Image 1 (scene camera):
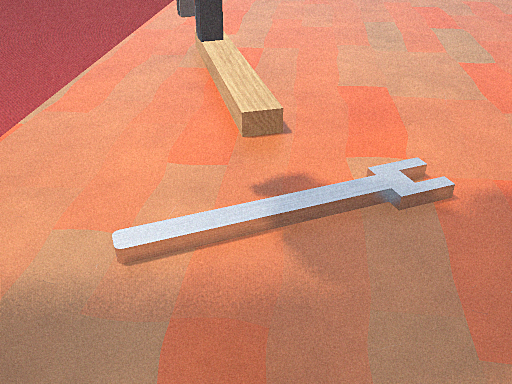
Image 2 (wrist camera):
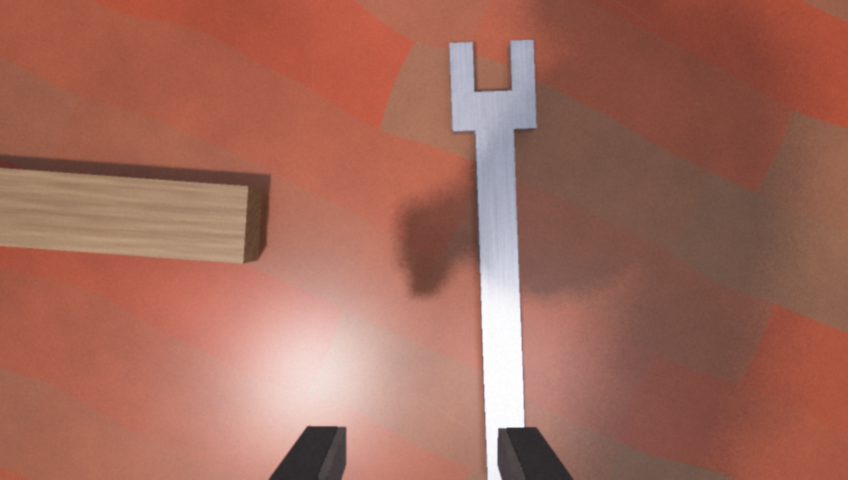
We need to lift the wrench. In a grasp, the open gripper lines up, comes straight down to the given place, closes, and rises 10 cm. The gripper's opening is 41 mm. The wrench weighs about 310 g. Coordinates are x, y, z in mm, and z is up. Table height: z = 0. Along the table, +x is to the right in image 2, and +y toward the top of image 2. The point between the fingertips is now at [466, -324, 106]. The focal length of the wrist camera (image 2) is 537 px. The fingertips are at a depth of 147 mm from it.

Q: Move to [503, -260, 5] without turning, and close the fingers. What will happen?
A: It's held firmly, and lifts cleanly.

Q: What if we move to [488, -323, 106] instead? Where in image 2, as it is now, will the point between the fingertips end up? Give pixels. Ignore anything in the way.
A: [502, 441]
